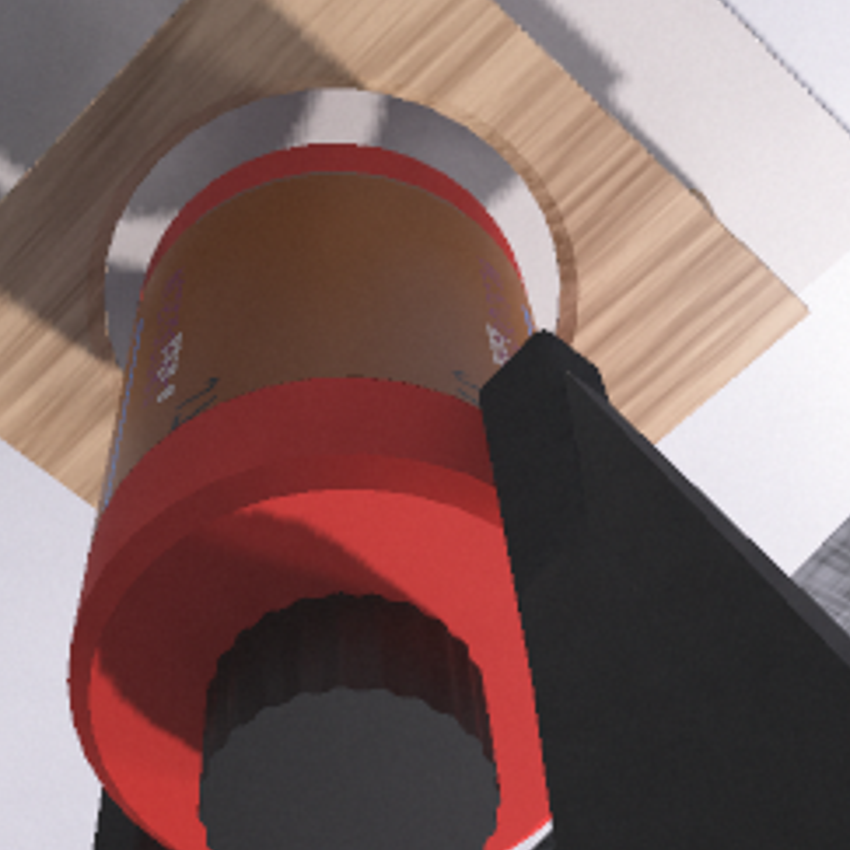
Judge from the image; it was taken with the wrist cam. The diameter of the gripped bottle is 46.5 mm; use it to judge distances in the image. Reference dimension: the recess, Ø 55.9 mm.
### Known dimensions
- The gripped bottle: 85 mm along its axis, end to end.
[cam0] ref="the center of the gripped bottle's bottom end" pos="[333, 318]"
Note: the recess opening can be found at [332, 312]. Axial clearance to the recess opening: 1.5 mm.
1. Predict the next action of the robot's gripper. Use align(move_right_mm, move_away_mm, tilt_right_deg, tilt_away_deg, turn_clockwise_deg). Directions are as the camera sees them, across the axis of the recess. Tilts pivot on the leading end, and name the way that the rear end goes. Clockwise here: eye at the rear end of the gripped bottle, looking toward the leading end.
align(0.0, 0.0, 0, 0, 0)
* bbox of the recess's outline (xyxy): [102, 93, 560, 505]
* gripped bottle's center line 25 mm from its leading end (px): [336, 420]
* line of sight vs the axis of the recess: 25.9°
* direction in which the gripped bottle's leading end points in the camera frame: [-0.02, -0.47, 0.88]
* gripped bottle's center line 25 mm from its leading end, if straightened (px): [336, 420]
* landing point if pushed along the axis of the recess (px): [333, 313]
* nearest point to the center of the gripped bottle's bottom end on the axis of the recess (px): [333, 318]
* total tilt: 0.0°
